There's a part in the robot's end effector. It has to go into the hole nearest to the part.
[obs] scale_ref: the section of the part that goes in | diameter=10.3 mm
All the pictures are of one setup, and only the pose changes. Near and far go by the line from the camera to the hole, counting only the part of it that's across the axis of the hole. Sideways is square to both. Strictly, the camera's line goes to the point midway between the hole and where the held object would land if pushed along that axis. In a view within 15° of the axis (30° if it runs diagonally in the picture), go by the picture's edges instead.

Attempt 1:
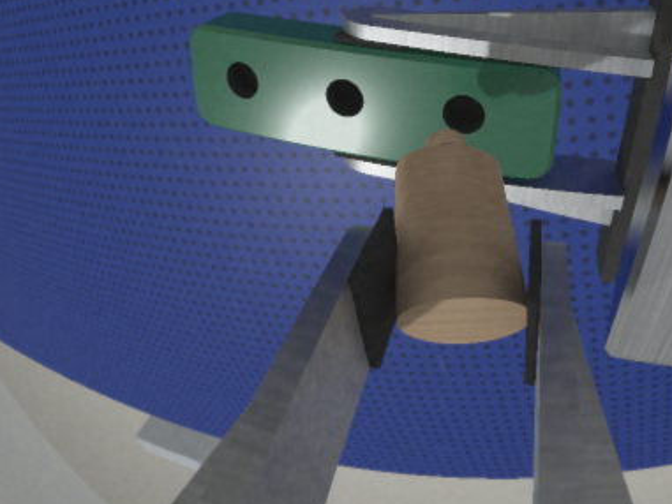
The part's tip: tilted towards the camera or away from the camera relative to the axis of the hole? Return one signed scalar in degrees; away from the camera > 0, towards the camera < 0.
-4
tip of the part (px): (446, 145)

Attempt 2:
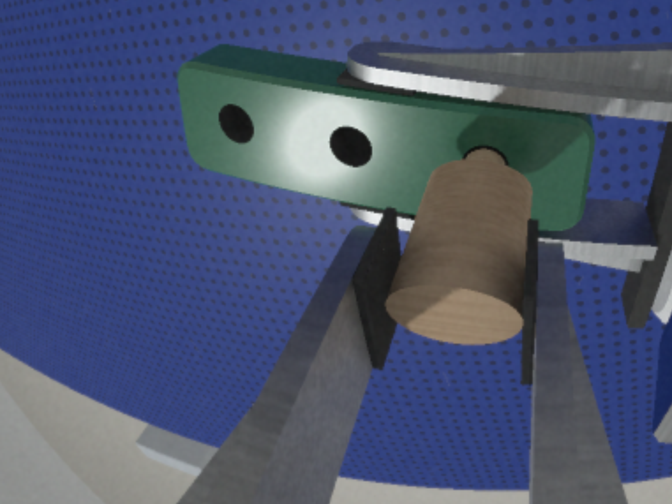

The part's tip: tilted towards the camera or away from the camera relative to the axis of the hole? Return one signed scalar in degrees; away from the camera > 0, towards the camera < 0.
0
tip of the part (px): (484, 166)

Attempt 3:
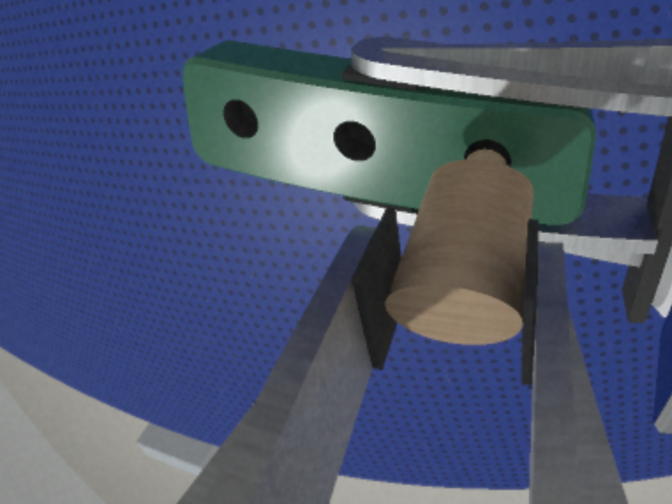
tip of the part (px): (486, 166)

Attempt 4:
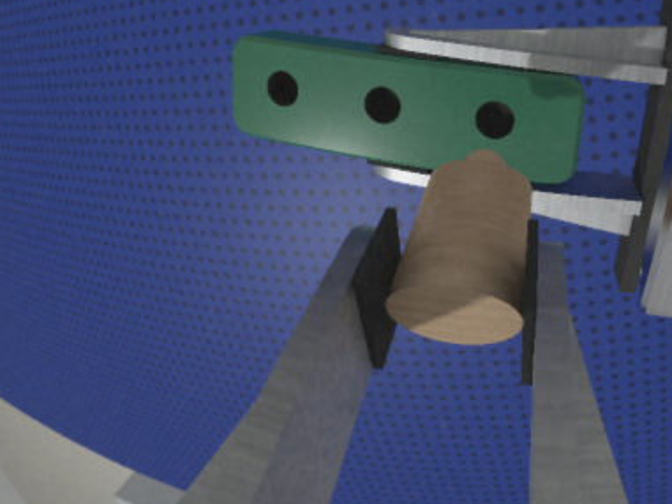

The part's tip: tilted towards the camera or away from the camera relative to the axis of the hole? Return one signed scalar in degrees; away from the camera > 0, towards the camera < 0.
-9
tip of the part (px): (484, 166)

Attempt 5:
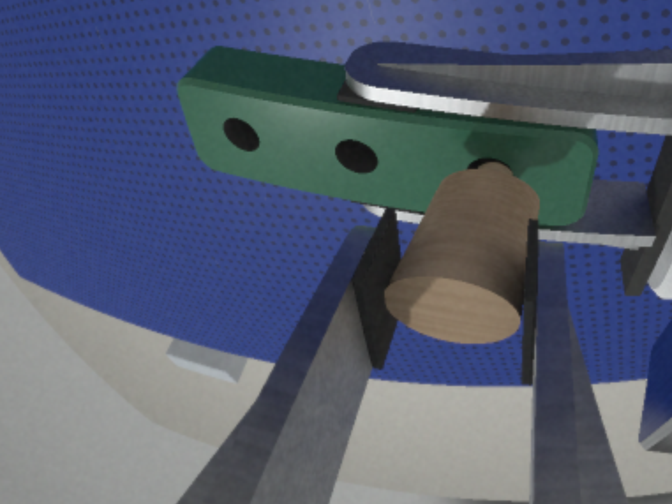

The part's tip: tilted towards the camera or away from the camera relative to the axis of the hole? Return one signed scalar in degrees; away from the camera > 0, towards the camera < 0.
+18
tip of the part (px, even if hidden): (494, 180)

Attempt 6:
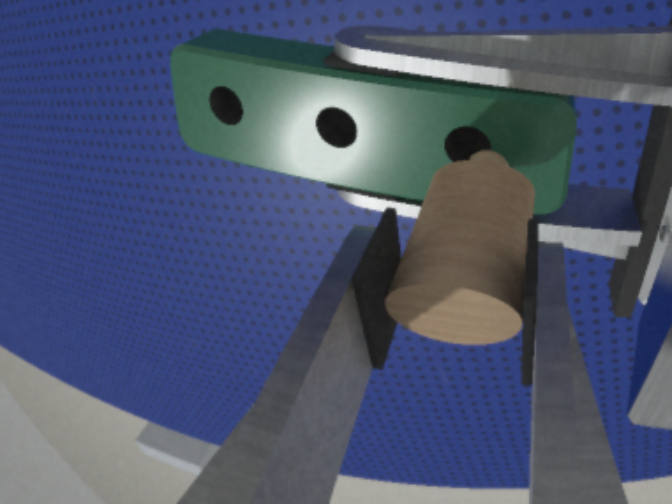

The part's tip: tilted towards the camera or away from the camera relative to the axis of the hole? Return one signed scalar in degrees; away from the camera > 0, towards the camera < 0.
0
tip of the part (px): (488, 167)

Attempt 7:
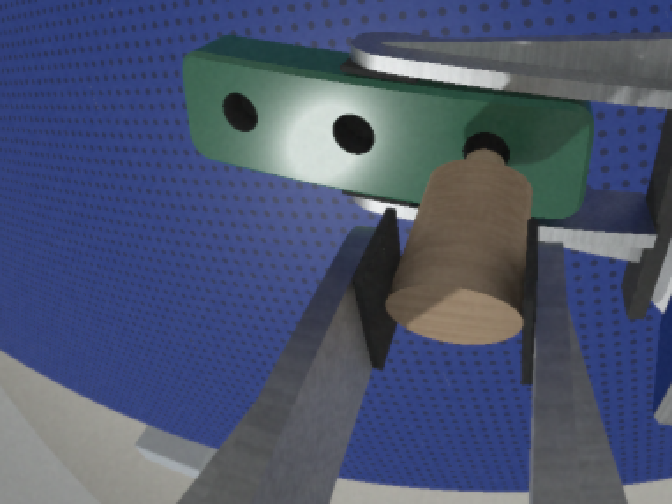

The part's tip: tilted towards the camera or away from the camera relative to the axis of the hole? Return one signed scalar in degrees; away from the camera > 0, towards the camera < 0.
0
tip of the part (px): (484, 166)

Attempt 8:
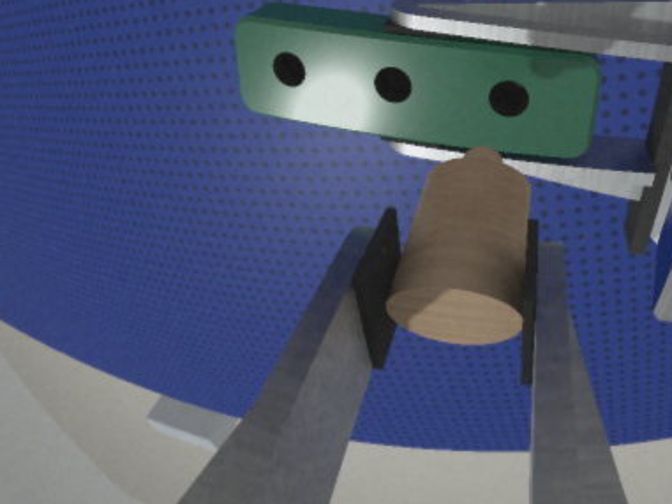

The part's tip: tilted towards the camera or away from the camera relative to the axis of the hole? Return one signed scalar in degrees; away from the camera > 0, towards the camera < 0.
+2
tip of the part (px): (482, 163)
